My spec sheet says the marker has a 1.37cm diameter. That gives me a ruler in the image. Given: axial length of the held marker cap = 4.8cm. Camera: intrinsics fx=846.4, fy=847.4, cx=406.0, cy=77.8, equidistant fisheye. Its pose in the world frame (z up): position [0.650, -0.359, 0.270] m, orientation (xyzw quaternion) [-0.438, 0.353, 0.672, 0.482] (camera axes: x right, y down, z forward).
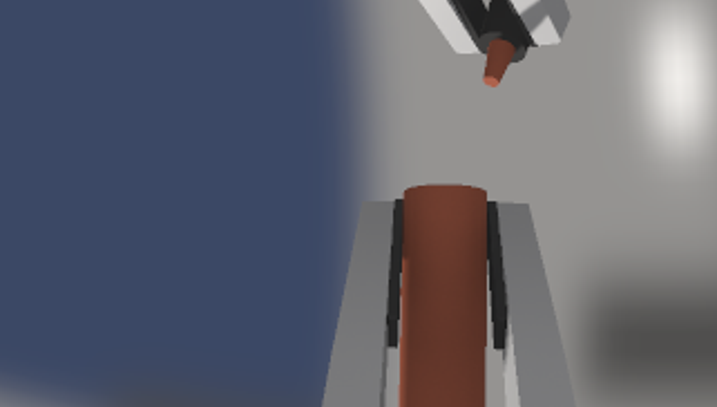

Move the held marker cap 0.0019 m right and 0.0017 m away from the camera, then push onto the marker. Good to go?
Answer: No. Swing the held marker cap's rear end 18° left and 14° toward the camera, pivoting on its leading end. Then make that move, and slide it straight on.

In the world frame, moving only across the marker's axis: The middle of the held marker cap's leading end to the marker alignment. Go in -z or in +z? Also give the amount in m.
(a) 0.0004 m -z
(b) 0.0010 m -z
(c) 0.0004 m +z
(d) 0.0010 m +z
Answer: b

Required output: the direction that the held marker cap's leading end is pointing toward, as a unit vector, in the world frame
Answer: [0.83, 0.56, 0.04]

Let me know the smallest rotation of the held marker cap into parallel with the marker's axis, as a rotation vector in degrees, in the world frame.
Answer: [-7, 9, 19]
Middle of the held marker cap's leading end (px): [445, 191]
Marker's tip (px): [491, 81]
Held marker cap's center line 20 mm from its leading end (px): [444, 281]
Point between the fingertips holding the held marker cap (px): [444, 214]
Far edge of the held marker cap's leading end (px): [440, 198]
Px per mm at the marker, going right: 4.1
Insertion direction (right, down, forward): [0.32, -0.80, 0.51]
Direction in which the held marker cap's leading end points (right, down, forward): [0.02, -0.95, 0.31]
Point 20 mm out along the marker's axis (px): [468, 151]
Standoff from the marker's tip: 0.0323 m
